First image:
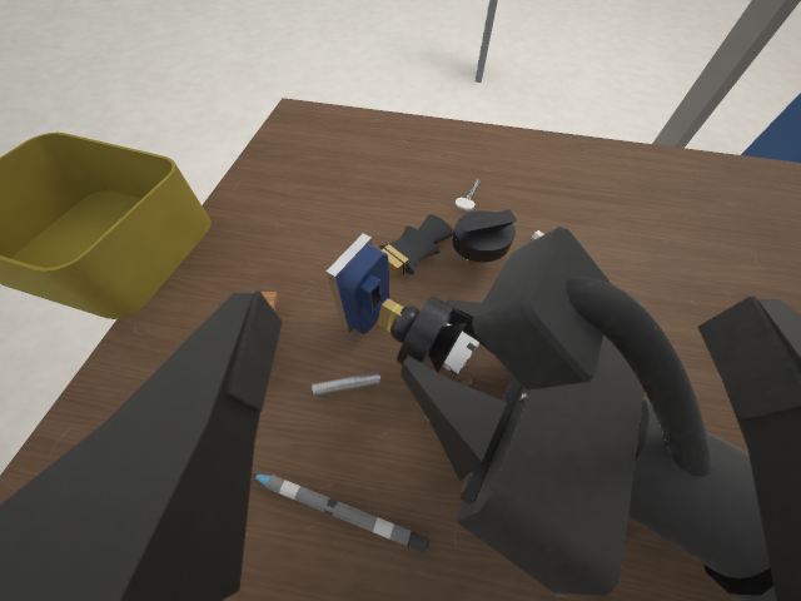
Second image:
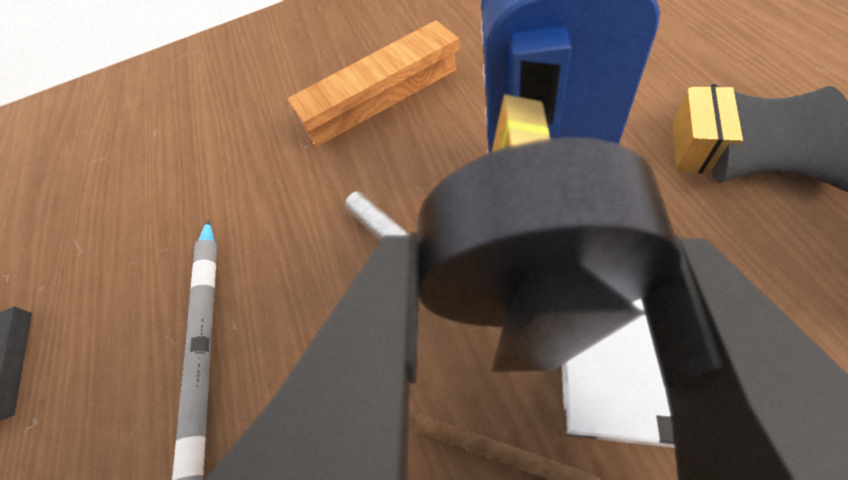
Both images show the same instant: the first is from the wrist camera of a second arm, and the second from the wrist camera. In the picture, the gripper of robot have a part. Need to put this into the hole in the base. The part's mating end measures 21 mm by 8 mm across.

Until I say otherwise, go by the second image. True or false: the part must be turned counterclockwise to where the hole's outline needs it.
True

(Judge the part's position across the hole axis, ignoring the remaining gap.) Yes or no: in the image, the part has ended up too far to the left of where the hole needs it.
Yes

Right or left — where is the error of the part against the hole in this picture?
Left

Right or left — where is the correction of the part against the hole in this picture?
Right

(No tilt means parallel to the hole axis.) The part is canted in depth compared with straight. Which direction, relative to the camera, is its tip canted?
Toward the camera

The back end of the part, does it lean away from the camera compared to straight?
Yes

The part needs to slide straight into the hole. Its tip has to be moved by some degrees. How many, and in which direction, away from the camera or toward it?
4.8 degrees, away from the camera.
